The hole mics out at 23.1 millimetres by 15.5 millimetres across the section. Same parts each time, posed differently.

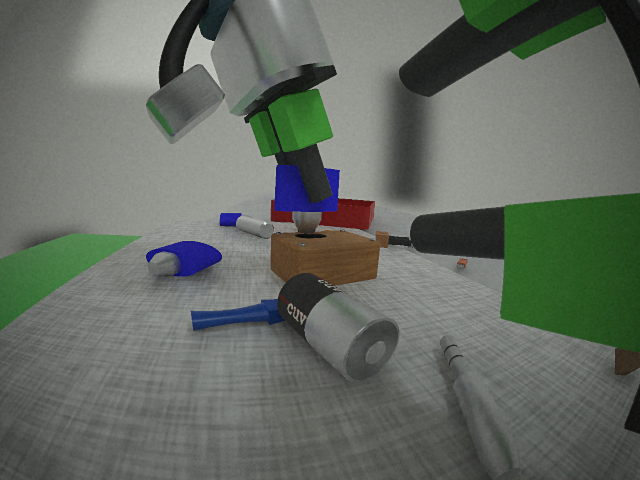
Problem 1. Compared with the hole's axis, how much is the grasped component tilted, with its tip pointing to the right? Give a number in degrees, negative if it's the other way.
0
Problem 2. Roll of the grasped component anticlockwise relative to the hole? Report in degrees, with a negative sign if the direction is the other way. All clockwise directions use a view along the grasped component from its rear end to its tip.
1
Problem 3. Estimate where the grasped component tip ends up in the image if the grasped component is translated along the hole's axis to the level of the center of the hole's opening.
[306, 235]

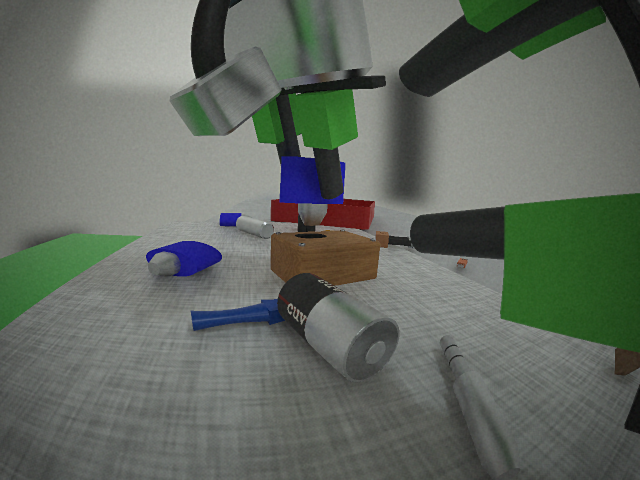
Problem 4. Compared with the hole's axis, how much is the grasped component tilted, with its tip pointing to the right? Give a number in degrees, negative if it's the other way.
0
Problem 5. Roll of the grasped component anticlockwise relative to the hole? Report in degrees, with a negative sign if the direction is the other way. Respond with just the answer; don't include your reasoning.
0
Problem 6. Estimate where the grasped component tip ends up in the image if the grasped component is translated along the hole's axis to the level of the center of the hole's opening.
[311, 235]

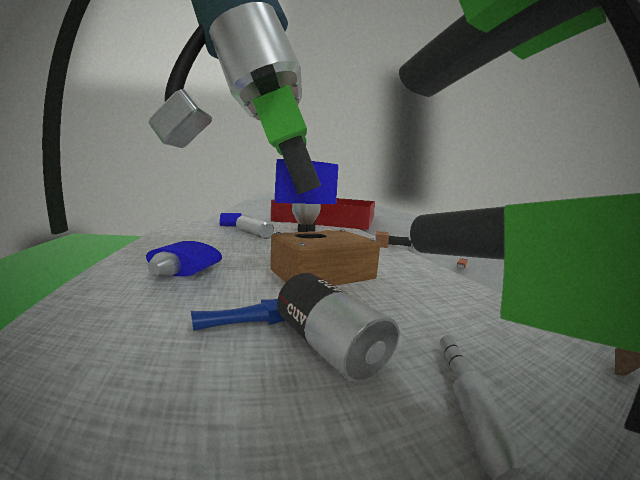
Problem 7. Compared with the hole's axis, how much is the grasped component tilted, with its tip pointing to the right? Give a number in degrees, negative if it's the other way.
0
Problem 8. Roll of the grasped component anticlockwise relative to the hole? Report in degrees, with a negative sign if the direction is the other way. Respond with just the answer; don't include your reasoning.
-2
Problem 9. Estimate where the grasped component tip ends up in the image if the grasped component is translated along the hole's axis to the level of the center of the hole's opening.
[305, 232]

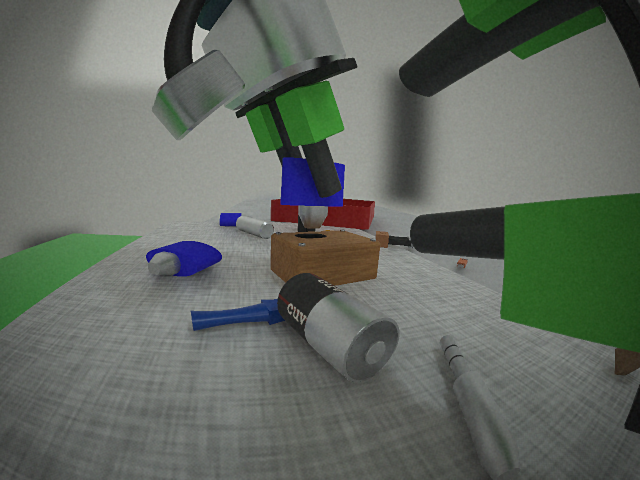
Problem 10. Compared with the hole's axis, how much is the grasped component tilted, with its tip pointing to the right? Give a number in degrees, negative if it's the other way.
0
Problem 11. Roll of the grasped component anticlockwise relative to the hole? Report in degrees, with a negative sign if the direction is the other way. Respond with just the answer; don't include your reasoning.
4
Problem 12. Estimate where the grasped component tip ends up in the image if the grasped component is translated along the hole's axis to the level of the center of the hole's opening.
[311, 236]

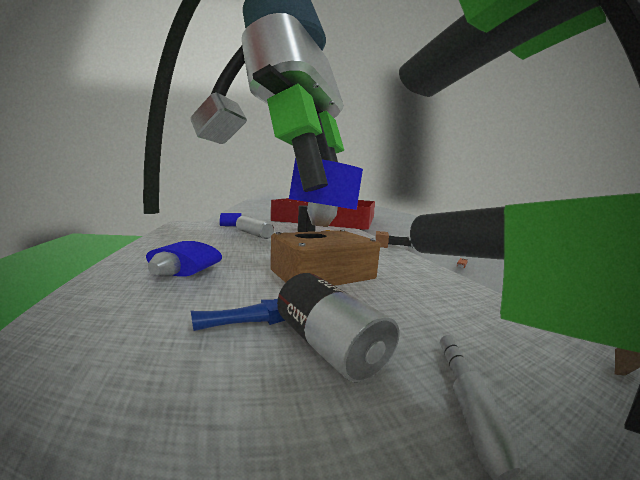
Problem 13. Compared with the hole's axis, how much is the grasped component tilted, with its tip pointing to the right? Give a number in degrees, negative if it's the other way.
-6
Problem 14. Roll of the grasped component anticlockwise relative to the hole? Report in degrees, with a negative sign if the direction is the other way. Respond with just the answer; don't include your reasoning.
-22
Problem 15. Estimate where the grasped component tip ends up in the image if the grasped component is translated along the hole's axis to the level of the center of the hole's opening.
[319, 235]

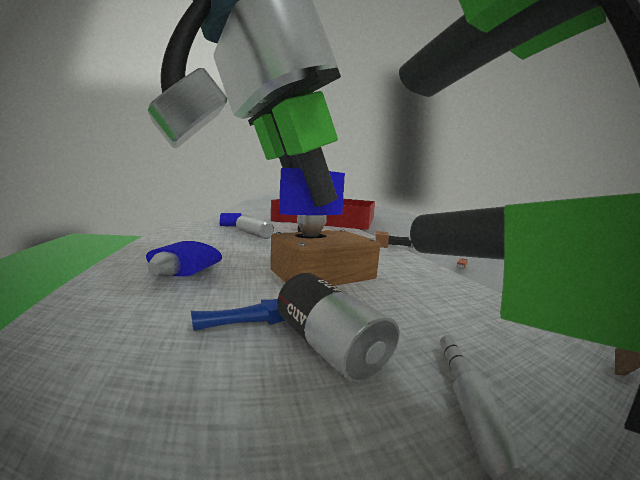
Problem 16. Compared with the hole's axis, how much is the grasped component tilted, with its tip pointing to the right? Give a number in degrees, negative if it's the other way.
0
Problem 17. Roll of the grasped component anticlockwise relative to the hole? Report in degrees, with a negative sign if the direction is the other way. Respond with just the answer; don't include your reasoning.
0
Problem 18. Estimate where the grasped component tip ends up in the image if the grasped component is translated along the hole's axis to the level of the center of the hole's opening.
[311, 235]

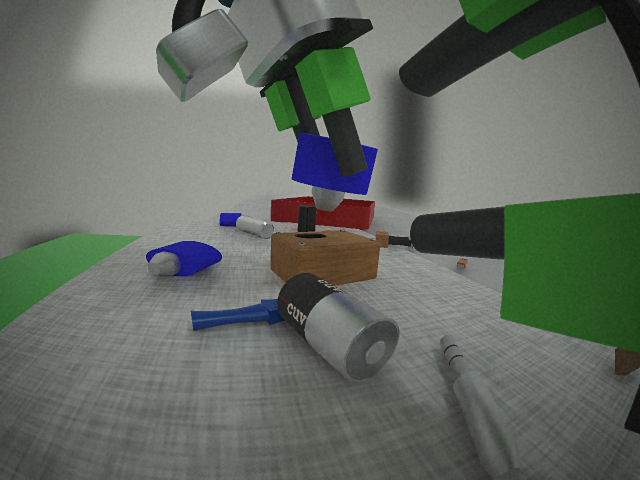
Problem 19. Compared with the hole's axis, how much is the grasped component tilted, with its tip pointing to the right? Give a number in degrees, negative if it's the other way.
-8
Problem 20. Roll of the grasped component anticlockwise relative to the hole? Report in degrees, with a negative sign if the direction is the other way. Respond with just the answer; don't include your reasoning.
-30
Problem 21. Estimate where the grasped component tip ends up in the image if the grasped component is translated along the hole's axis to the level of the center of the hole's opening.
[322, 239]
